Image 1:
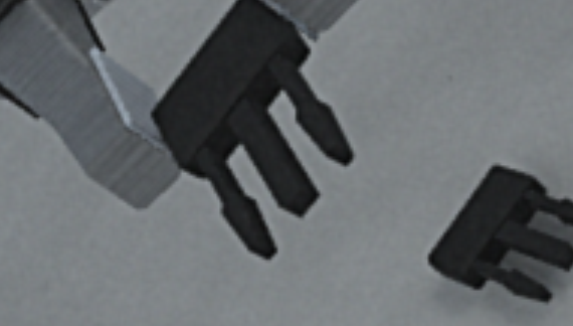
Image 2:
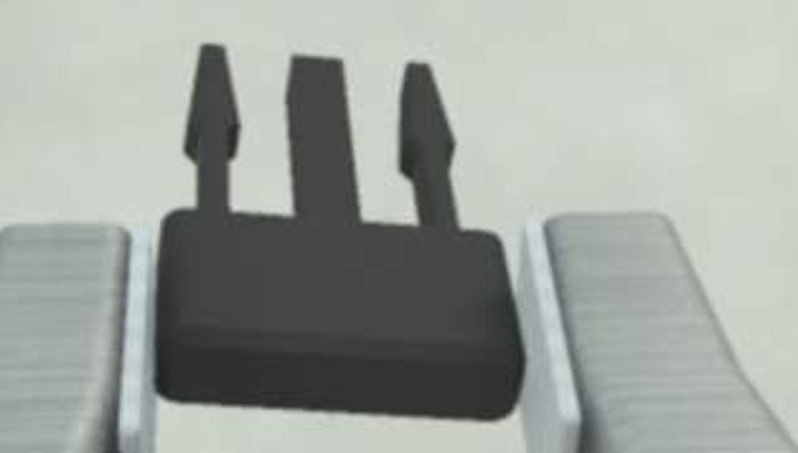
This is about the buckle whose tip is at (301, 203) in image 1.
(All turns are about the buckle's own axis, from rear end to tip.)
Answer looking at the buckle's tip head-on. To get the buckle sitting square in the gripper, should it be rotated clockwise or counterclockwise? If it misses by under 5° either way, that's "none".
Clockwise
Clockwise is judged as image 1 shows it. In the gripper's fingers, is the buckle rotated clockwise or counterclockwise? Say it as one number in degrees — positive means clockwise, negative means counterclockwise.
-8
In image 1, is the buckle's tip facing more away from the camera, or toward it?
Toward
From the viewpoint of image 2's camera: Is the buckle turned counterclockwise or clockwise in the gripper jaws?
Clockwise
